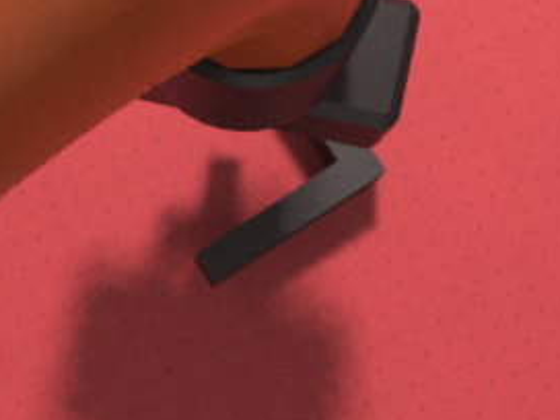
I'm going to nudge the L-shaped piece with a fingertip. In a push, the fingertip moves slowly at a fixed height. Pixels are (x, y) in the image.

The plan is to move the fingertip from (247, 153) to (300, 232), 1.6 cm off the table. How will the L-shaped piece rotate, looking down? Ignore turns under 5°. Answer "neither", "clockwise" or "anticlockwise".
anticlockwise
